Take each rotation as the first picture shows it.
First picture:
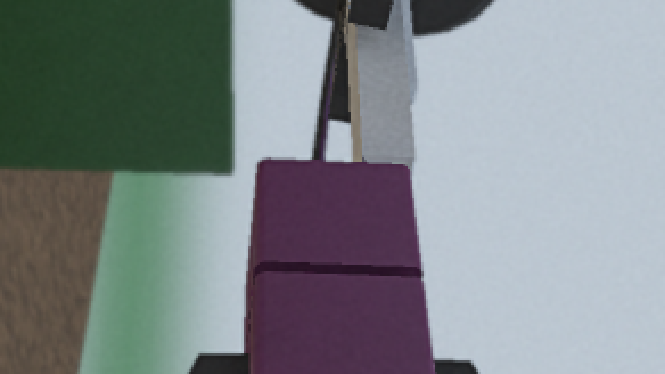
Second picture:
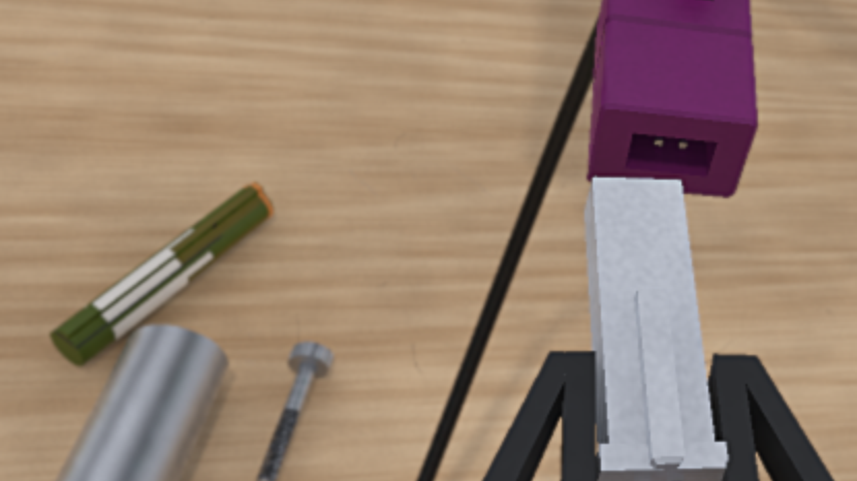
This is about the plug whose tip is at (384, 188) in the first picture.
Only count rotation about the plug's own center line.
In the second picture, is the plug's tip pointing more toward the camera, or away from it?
away
